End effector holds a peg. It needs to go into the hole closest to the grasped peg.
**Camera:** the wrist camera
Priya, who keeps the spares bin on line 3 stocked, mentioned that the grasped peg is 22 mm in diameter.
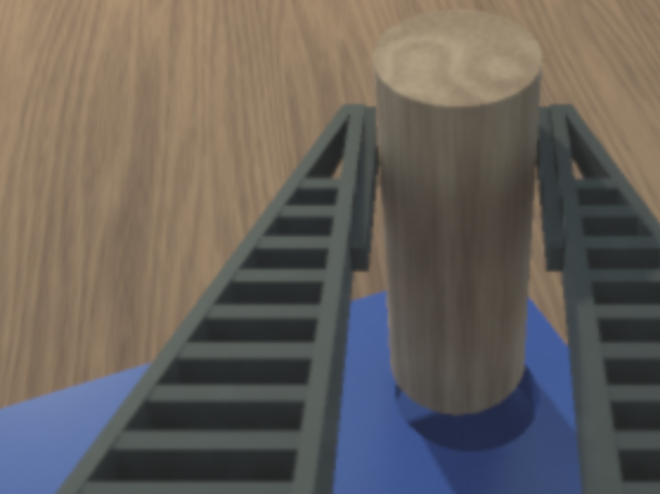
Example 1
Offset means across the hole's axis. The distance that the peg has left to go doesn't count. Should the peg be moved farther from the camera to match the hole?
No
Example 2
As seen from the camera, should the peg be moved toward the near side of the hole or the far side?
near
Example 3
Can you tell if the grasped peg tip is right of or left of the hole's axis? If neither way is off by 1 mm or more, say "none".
Left
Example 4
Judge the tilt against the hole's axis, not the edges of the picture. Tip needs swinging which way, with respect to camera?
Toward the camera.
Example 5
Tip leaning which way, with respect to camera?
Away from the camera.
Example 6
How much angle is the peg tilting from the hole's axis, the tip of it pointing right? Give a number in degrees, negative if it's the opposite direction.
4
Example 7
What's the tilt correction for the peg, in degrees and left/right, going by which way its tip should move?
4° left
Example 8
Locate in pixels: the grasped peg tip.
[457, 358]
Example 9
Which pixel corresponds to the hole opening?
[467, 391]
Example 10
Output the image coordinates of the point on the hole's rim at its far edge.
[472, 338]
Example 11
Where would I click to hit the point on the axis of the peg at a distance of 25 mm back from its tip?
[457, 250]
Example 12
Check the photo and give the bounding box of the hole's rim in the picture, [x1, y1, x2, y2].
[395, 338, 538, 451]
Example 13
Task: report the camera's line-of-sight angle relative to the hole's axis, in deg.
41
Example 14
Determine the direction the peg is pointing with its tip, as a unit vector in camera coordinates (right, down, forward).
[0.00, 0.80, 0.60]
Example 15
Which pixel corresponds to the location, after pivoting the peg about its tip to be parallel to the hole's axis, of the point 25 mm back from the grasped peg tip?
[468, 243]
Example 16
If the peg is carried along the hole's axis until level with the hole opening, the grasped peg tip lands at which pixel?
[456, 372]
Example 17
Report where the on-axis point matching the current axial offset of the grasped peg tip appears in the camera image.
[468, 376]
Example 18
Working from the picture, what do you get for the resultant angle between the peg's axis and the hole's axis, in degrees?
5
